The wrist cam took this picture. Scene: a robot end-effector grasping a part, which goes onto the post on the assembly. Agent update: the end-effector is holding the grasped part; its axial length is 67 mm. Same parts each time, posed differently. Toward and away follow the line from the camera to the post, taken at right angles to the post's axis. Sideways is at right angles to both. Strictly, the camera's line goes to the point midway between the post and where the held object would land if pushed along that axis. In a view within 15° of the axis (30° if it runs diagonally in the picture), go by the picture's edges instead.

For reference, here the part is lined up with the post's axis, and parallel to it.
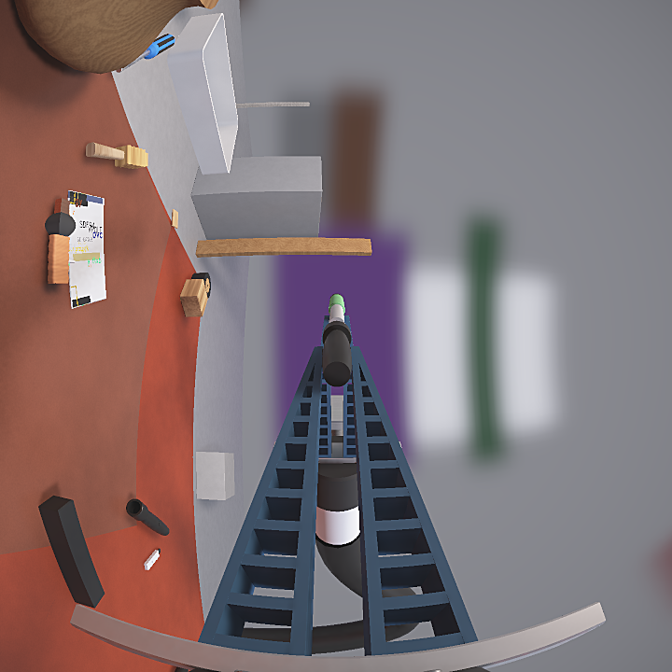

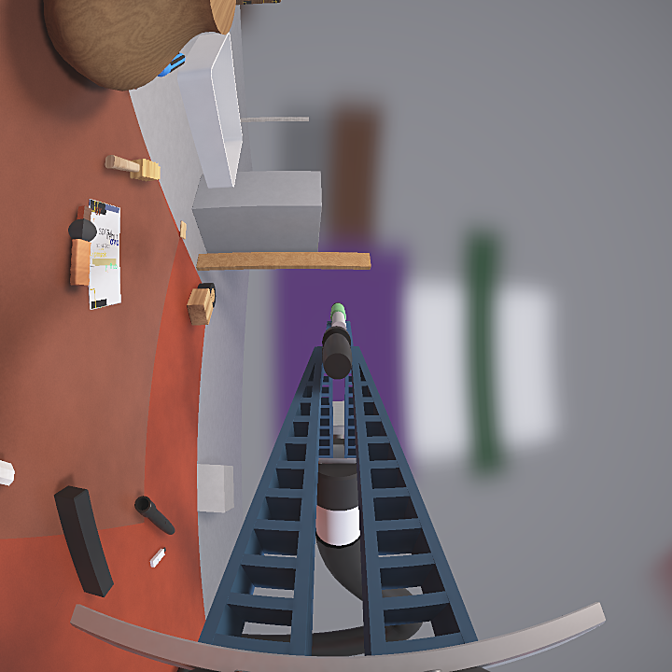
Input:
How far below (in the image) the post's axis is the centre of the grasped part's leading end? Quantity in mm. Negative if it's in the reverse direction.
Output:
-1
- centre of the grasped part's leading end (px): [336, 339]

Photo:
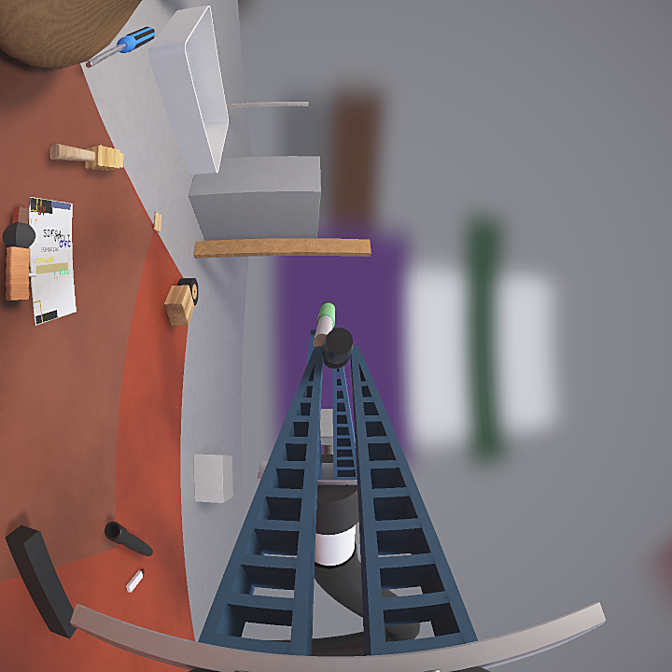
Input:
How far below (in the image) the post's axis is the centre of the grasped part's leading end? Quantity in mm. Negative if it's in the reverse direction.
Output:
7
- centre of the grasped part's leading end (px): [335, 355]

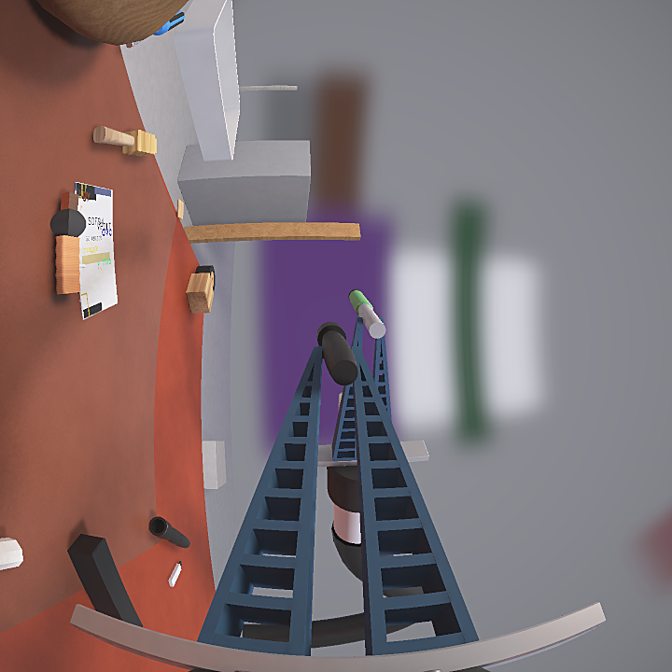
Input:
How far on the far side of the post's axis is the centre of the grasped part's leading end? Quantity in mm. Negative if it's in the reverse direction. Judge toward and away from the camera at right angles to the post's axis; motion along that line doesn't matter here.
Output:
-11
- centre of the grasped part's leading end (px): [330, 335]

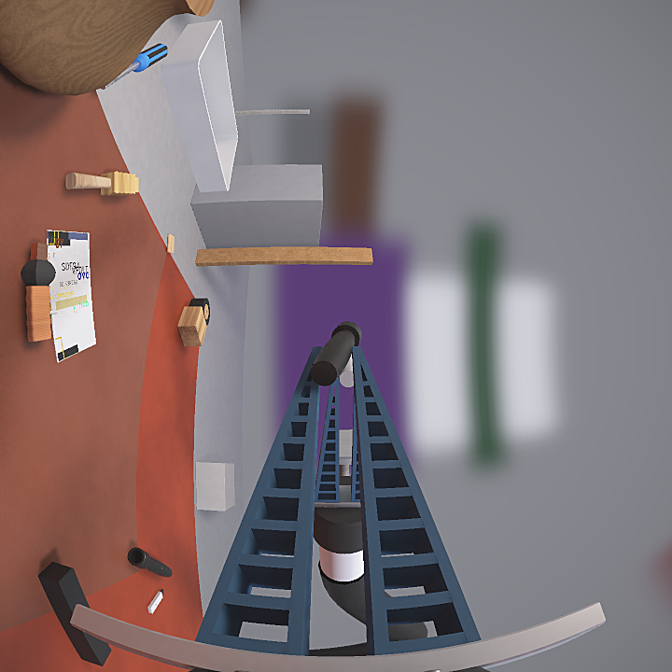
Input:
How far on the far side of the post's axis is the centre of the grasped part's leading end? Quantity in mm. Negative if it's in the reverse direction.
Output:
-26
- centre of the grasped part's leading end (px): [348, 334]

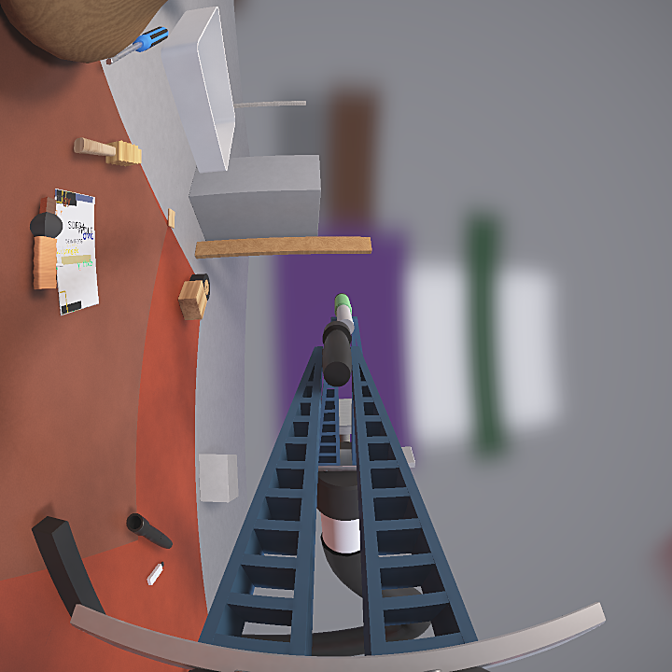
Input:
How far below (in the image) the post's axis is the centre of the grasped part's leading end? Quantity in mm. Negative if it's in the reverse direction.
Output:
1
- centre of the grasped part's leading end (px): [336, 334]

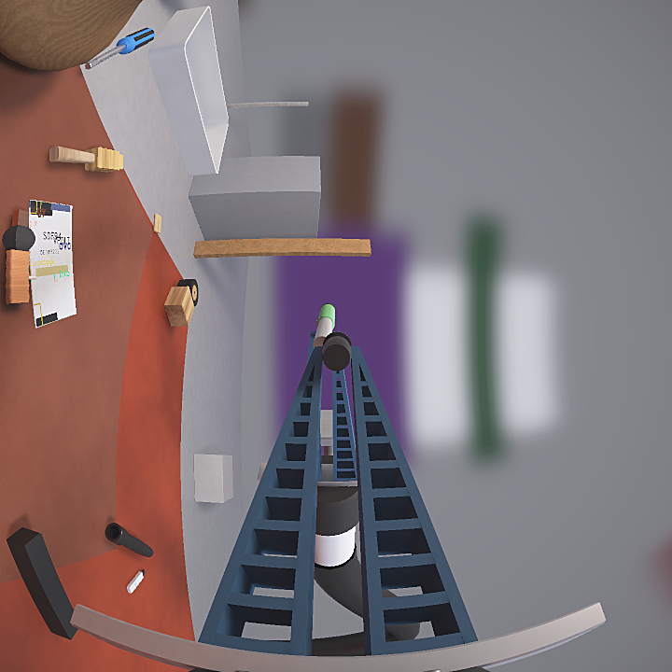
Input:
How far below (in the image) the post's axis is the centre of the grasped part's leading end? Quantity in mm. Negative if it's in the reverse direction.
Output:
0
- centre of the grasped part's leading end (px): [337, 344]

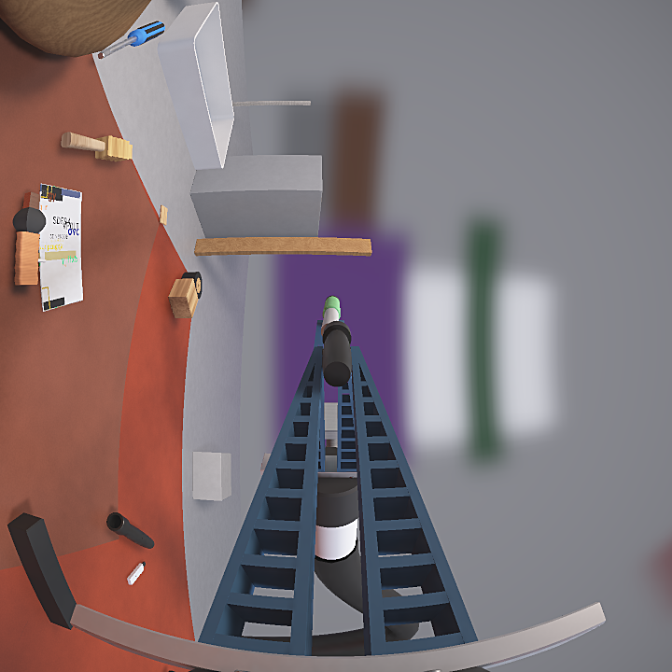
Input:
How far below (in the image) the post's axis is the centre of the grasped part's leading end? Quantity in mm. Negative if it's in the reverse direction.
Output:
0
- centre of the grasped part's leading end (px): [336, 334]
